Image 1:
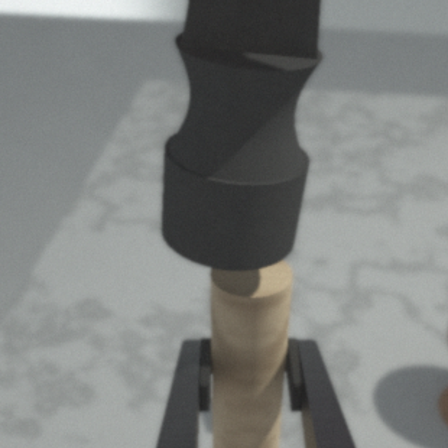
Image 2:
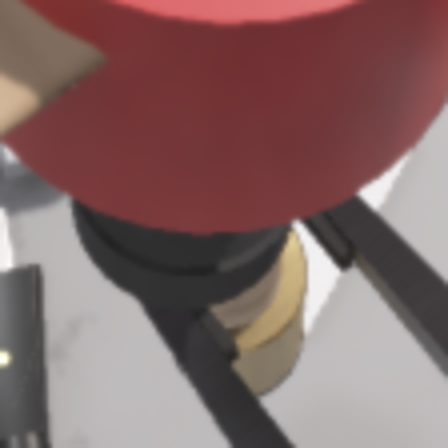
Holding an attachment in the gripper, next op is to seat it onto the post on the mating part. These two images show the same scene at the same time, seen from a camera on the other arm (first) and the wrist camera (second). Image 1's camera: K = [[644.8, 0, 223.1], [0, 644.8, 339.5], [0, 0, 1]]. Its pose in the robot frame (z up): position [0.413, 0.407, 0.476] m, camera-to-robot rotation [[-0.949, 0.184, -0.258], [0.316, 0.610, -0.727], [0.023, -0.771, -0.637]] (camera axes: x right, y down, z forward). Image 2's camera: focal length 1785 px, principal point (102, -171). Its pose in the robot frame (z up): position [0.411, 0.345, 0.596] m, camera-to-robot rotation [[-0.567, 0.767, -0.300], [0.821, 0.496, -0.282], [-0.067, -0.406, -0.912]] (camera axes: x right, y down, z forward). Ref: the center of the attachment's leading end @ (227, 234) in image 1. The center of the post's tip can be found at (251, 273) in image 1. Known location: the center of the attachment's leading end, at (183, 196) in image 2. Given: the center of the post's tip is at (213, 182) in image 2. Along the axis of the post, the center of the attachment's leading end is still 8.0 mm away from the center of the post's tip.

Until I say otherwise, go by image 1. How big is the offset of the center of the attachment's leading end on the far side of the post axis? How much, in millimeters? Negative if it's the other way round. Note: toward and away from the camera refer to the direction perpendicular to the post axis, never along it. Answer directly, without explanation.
-0.8
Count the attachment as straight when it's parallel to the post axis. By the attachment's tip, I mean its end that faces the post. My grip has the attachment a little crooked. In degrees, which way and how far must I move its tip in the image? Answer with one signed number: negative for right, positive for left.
-5°
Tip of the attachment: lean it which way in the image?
Right
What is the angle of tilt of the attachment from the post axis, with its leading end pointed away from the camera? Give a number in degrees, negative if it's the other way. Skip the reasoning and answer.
0
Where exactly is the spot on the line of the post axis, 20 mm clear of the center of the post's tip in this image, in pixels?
(254, 164)
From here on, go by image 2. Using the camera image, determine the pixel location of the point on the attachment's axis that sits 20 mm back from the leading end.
(188, 136)
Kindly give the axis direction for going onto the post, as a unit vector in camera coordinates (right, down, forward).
[0.09, 0.39, 0.91]
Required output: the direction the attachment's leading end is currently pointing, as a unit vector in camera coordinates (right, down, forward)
[0.01, 0.45, 0.89]
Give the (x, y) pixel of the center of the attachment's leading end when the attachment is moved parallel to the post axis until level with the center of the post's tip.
(186, 212)
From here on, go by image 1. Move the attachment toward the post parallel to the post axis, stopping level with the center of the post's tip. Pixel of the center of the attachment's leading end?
(227, 275)
